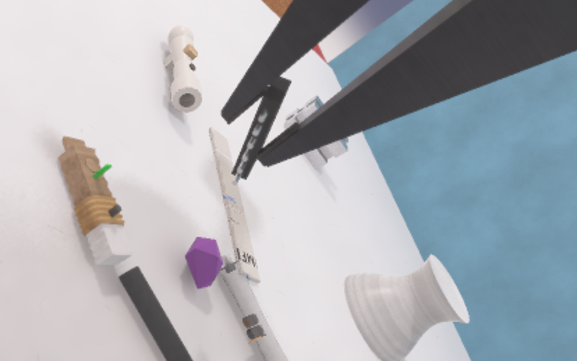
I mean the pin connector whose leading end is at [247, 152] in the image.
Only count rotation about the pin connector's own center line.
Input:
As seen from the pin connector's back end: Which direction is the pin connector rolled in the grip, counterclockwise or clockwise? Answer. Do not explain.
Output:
clockwise

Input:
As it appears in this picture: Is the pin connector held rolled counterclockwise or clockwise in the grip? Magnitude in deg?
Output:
28.7° counterclockwise

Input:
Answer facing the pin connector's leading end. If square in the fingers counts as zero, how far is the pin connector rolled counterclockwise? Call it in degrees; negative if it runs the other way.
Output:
28.7
